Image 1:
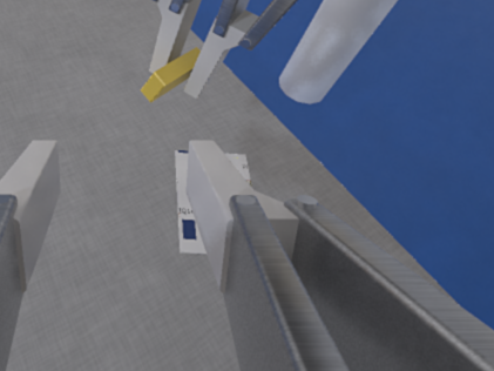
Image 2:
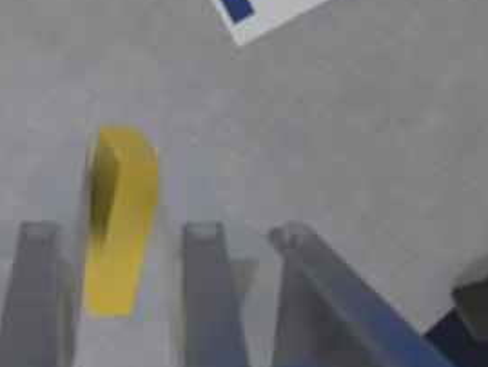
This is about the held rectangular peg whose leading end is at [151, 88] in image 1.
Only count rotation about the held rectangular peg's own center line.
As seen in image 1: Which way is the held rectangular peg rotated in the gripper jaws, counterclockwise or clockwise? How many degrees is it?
Clockwise, 16°
